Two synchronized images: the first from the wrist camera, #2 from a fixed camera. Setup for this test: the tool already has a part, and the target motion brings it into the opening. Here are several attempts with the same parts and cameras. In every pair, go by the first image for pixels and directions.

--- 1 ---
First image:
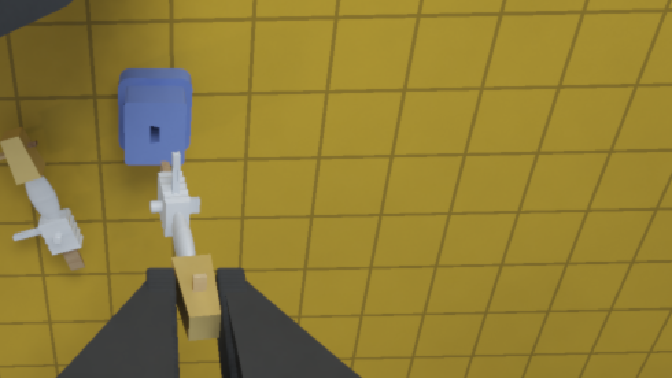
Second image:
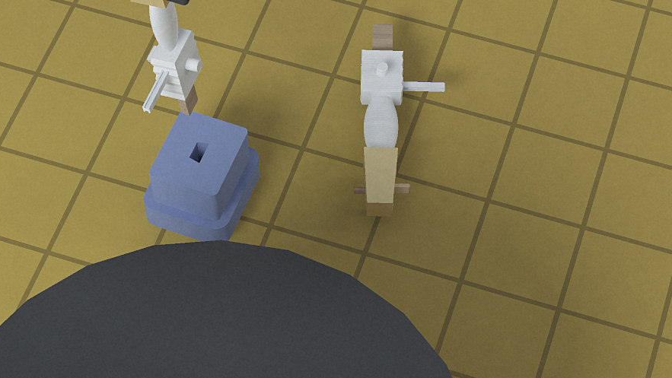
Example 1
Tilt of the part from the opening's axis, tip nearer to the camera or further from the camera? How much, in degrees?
0°
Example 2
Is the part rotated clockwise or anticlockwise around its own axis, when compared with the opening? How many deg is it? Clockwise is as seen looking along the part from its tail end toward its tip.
Anticlockwise, 1°
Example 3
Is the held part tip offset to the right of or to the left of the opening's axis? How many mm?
Right, 2.2 mm
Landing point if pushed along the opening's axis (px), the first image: (163, 143)

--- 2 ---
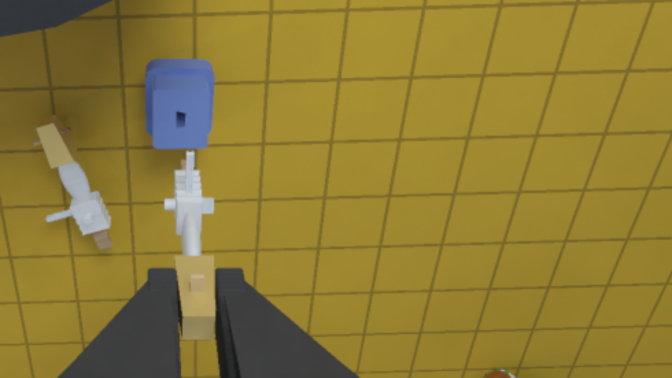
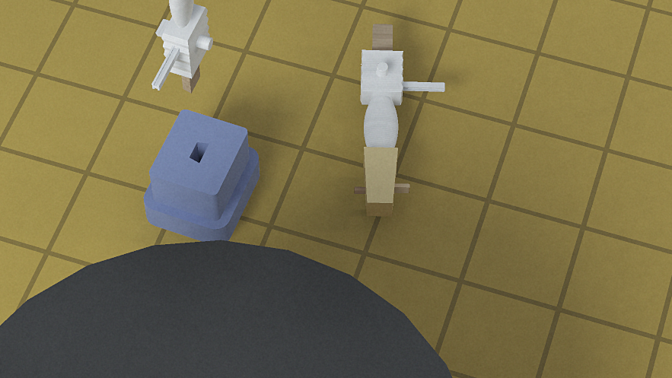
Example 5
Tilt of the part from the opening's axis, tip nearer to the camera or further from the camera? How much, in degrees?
0°
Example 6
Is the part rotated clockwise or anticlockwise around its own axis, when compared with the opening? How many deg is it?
0°
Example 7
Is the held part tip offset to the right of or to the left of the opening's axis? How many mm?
0.0 mm
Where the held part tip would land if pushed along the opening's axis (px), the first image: (180, 119)

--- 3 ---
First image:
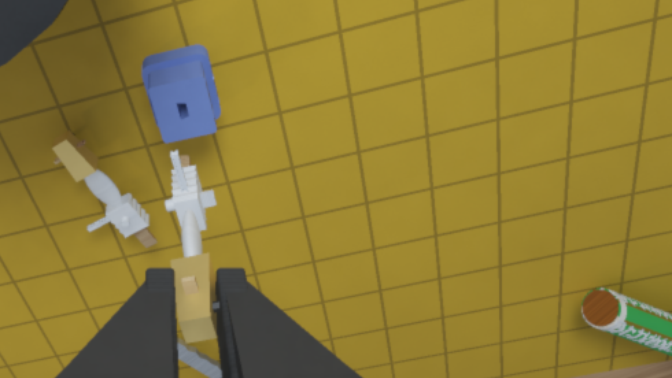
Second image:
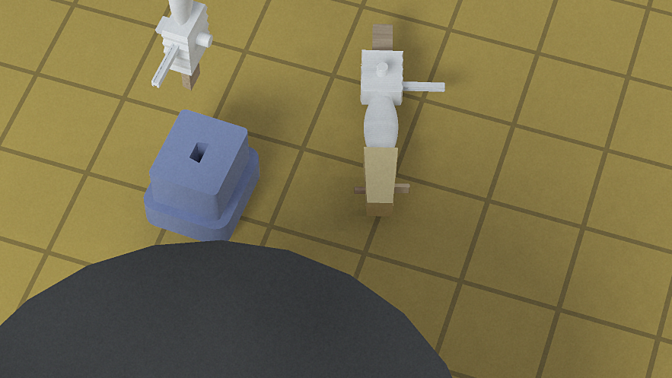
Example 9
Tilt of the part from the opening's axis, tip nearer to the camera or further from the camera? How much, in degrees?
0°
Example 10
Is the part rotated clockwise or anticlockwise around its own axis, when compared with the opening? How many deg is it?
0°
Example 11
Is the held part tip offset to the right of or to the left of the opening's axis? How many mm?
0.0 mm
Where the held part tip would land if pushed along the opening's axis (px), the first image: (183, 110)

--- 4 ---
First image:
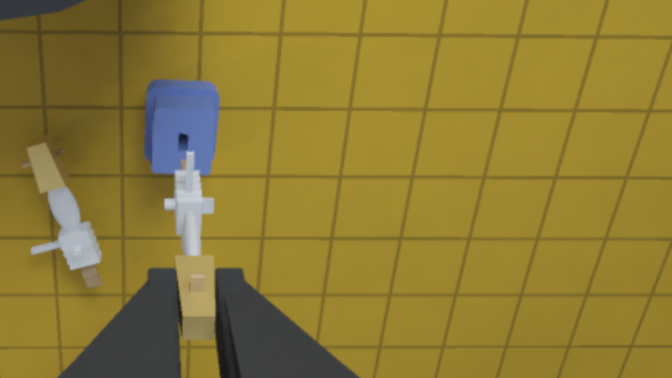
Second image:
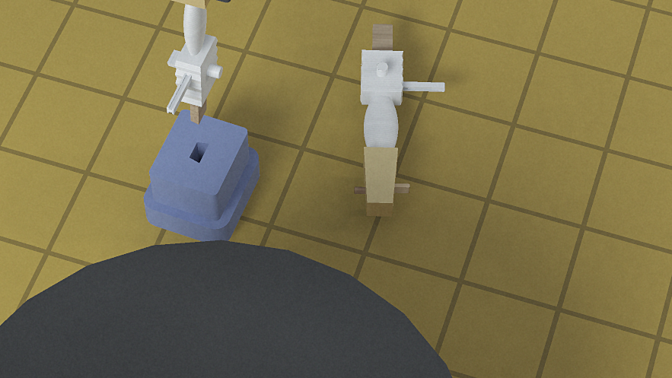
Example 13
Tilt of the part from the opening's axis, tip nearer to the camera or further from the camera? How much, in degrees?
Nearer, 6°
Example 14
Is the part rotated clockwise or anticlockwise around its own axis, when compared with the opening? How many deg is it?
Anticlockwise, 2°
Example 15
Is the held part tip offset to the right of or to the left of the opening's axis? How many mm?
Left, 0.3 mm
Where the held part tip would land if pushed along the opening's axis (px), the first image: (182, 147)
